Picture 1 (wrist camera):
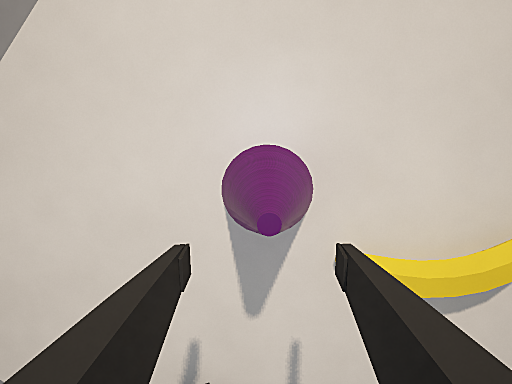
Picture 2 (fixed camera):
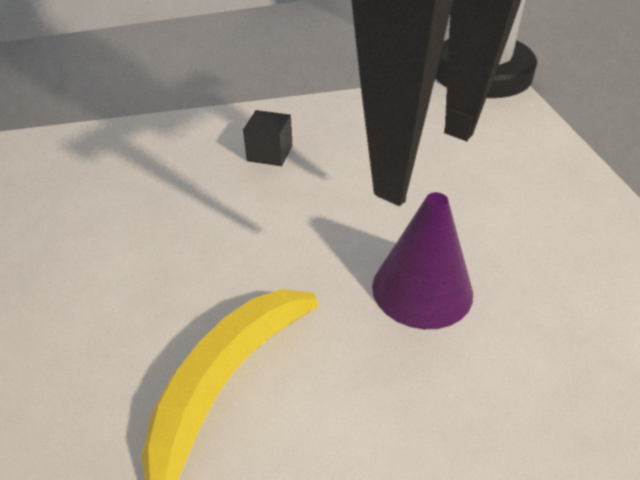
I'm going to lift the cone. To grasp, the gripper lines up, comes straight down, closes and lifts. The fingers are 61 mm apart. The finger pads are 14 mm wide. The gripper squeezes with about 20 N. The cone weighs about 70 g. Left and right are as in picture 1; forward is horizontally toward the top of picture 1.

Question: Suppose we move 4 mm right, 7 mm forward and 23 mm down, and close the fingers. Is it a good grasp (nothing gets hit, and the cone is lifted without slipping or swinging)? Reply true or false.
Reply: true
